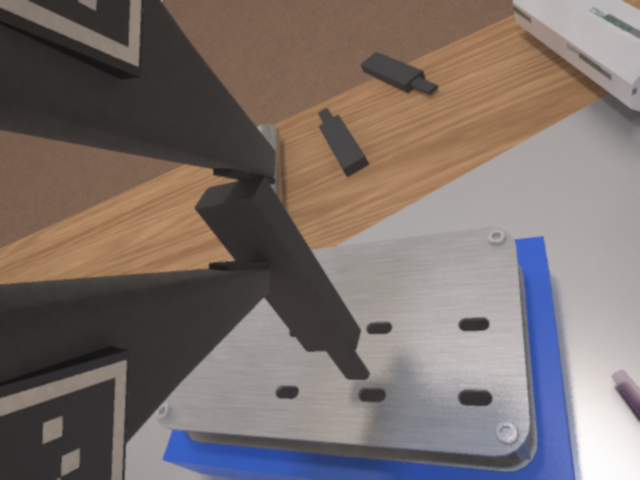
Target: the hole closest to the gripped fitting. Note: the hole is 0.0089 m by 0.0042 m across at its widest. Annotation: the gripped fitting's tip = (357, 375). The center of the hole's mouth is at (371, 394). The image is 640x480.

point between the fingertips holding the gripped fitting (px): (265, 222)
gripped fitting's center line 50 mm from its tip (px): (276, 260)
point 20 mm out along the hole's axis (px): (345, 369)
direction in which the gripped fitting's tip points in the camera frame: [0.42, 0.69, 0.59]
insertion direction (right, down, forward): [0.44, 0.57, 0.70]
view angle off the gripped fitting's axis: 38 deg
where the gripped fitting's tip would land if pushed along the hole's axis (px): (370, 387)
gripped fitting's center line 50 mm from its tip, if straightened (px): (269, 290)
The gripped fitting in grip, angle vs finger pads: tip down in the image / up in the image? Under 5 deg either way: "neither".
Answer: down
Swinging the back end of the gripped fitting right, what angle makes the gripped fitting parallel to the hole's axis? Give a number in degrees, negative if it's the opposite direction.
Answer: -1
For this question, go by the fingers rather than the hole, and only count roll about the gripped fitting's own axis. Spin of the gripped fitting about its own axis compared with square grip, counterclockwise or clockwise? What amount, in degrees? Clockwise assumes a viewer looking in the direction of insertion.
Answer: counterclockwise, 14 deg
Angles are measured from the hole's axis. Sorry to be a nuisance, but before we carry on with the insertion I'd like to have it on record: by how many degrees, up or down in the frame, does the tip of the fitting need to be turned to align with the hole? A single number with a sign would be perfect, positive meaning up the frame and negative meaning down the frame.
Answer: +9°
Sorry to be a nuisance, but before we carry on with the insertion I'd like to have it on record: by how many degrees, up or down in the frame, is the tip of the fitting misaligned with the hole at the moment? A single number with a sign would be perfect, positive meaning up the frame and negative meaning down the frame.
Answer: -9°
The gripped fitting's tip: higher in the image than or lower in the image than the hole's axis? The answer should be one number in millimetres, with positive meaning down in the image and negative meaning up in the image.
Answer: -2
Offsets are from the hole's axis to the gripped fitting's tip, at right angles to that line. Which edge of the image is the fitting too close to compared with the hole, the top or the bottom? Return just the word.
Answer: top
